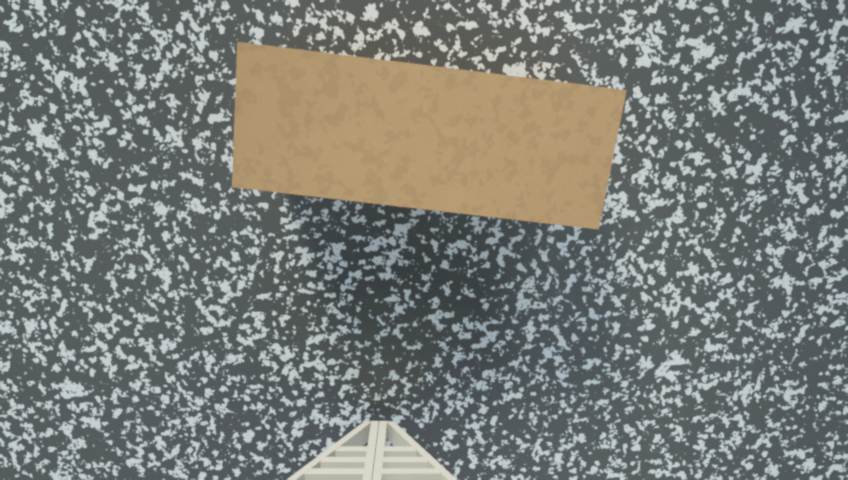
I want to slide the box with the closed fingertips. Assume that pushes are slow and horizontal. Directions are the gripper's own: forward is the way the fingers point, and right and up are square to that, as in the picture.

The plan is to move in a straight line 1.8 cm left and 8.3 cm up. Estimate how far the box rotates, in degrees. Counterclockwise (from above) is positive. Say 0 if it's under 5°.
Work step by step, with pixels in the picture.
The push goes from (379, 429) to (290, 83).
In the picture, it goes mostly up.
The center of mass is at (424, 130). Projected to the push's height, it's at (424, 125).
The push's line passes left of the center of mass.
Pushing up, left of the center of mass, turns it clockwise.
Answer: -34

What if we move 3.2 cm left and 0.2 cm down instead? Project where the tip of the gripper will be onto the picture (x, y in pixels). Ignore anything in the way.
(251, 436)

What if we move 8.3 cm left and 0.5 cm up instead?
(41, 413)

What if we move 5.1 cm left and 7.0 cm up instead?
(137, 144)
